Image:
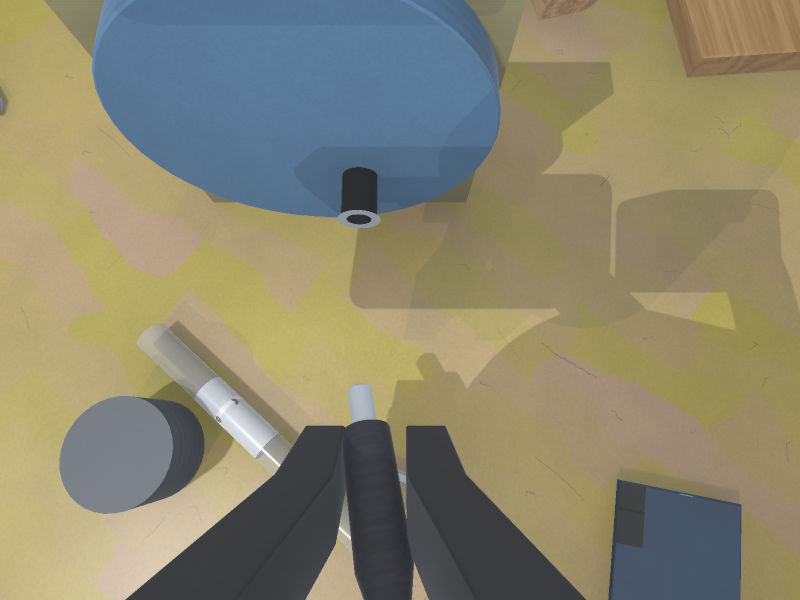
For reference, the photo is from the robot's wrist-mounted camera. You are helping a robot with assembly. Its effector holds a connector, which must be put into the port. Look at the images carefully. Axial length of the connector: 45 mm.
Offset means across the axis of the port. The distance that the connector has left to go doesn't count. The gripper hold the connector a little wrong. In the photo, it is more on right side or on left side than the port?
Right side

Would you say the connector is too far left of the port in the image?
No

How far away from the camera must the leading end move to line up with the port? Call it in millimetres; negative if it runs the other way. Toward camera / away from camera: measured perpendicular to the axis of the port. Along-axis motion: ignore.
0

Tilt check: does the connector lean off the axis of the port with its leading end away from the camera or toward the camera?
away

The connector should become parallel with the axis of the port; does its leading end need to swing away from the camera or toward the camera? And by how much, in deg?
toward, 28°

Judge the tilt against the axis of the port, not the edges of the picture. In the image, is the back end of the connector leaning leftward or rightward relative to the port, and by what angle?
Rightward, 8°

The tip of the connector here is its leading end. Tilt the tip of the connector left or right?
Right

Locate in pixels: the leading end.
(359, 387)

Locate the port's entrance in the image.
(359, 219)

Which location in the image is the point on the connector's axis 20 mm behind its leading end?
(371, 472)

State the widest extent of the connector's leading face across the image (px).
17 px

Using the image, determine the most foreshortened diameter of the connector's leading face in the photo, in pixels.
9 px

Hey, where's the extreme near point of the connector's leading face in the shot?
(358, 383)

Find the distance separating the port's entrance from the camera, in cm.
12.2 cm

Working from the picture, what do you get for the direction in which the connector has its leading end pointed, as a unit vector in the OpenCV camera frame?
[-0.18, -0.74, 0.65]

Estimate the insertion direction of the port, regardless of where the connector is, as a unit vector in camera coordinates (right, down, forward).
[0.00, -0.97, 0.25]

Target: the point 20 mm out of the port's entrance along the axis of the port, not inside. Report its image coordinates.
(357, 296)

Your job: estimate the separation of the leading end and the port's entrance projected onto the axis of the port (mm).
42 mm

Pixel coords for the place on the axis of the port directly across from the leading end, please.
(355, 387)

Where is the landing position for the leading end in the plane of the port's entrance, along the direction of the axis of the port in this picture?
(363, 219)

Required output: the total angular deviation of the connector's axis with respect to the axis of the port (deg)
29°
